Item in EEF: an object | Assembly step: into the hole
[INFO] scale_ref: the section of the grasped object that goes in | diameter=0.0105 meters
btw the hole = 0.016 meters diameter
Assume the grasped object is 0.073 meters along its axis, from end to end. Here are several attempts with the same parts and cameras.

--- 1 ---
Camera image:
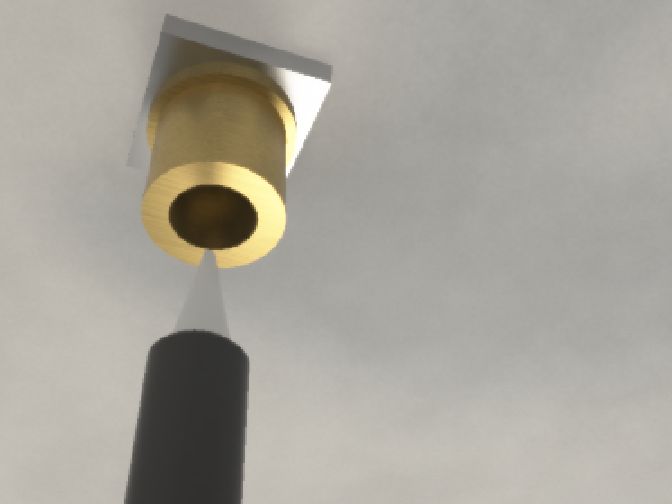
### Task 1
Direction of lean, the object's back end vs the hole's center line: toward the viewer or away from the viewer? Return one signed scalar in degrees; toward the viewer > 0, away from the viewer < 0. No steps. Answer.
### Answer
0
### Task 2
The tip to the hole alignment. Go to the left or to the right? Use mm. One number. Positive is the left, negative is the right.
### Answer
0.0
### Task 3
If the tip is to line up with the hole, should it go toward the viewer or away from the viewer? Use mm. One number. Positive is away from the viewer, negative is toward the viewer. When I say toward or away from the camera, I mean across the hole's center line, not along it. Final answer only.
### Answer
0.0

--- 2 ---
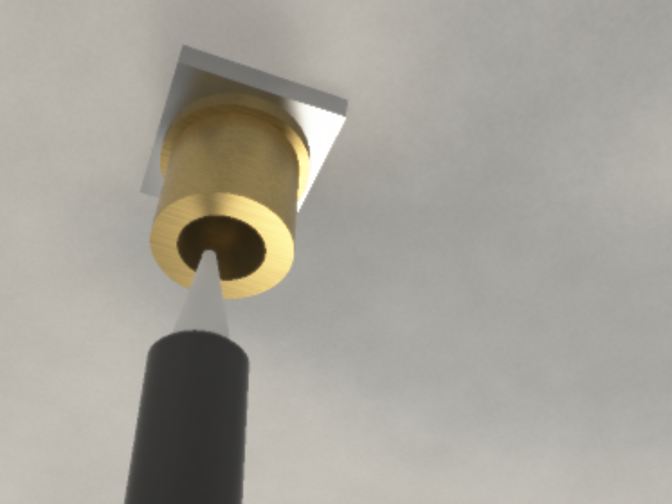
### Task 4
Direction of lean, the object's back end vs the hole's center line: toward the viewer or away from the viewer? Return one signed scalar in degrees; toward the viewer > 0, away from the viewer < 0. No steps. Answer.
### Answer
-1
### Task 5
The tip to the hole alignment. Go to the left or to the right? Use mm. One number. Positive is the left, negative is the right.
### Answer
-1.9
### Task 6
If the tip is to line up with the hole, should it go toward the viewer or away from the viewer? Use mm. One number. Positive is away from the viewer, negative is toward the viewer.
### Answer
3.0

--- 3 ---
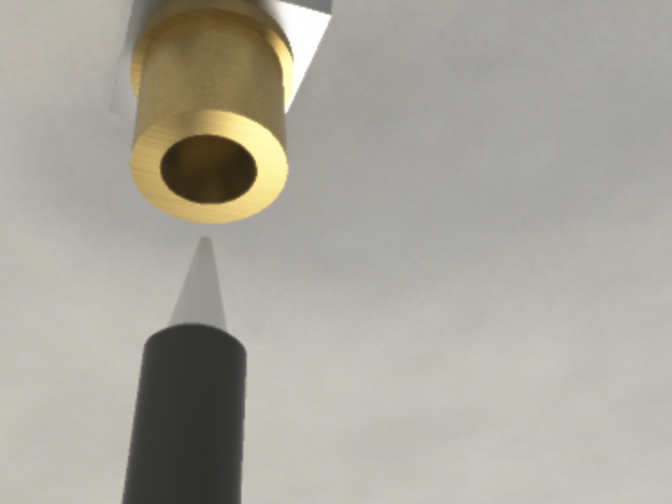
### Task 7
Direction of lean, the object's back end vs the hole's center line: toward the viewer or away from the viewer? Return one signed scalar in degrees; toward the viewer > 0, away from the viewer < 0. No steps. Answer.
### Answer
2
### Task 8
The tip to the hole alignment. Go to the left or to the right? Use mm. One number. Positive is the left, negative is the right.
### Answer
0.0
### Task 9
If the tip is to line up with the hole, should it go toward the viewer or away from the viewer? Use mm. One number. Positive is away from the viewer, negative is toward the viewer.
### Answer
-8.8
